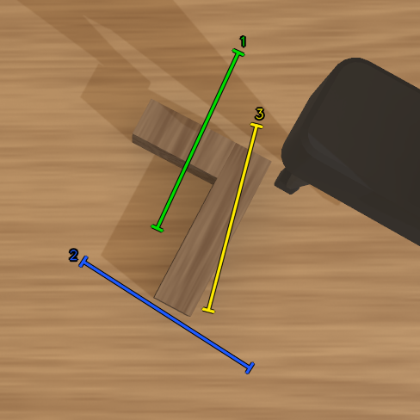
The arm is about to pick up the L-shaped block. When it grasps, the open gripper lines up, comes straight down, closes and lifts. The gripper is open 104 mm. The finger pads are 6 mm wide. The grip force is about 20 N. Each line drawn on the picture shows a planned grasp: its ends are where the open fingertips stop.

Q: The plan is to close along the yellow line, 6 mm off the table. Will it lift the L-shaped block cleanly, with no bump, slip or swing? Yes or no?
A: No
